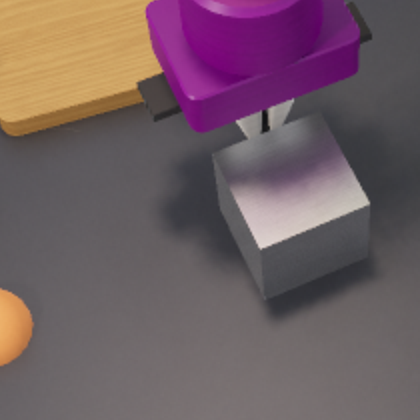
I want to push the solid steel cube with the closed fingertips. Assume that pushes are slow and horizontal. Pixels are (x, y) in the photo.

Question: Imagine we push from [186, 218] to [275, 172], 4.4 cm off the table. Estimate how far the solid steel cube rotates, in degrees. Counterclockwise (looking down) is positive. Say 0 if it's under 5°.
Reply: -18
